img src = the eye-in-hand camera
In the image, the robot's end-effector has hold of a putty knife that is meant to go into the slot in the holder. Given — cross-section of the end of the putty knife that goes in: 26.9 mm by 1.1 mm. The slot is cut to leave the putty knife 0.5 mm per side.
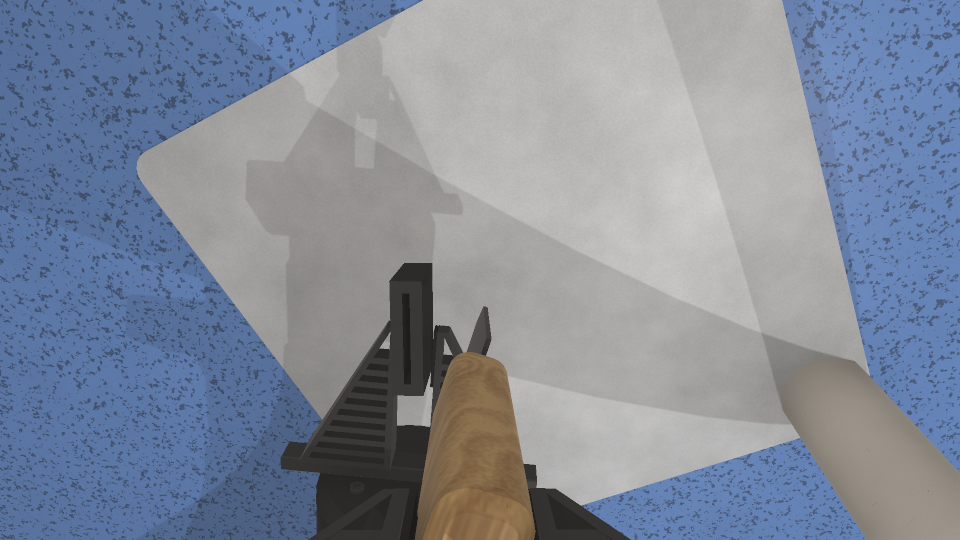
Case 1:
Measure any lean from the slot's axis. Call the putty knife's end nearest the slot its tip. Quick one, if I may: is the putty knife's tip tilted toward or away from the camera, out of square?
Away
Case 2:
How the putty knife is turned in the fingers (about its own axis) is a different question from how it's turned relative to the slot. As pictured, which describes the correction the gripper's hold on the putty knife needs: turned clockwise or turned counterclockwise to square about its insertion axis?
It needs to be turned counterclockwise.
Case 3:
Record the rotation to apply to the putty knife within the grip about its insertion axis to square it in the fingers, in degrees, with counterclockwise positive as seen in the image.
+17.7°
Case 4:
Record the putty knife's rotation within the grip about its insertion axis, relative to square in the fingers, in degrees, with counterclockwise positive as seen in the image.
-17.7°
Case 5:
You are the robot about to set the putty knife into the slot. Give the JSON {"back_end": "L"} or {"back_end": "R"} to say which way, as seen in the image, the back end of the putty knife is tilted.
{"back_end": "R"}
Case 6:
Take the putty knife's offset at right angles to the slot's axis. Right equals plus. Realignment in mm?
-17.9 mm
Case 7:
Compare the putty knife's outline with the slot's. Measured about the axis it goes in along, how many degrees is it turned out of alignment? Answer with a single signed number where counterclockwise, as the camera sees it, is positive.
-17.7 degrees
